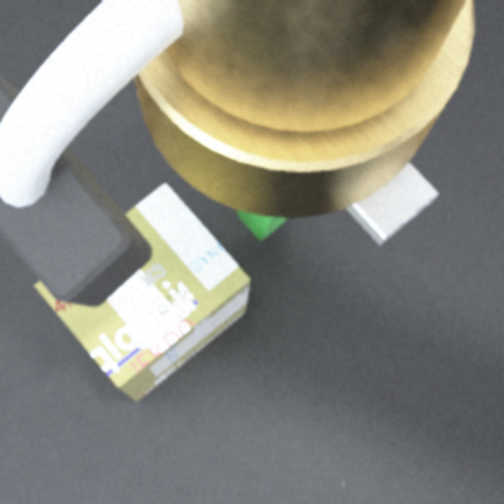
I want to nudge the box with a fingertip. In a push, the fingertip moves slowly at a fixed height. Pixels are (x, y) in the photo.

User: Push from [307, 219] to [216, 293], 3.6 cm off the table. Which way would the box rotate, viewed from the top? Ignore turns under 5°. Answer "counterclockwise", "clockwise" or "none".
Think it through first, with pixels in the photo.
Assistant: In the photo, it goes mostly left.
The center of mass is at [150, 300]. Projected to the push's height, it's at [147, 293].
The push's line passes below the center of mass.
Pushing left, below the center of mass, turns it clockwise.
Answer: clockwise
